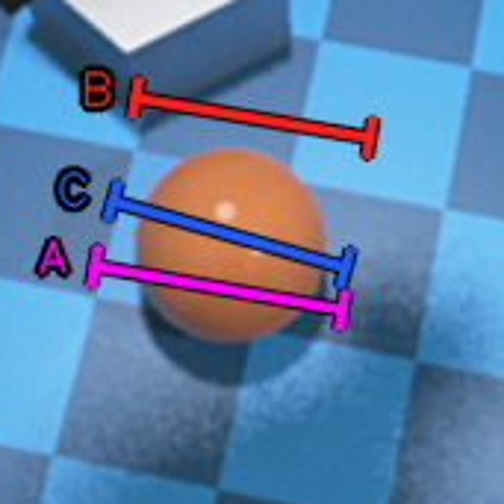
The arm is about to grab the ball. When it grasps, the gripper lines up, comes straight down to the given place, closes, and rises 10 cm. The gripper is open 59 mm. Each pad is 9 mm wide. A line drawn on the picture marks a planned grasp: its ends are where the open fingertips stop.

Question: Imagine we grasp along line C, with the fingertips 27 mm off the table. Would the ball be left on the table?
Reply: No
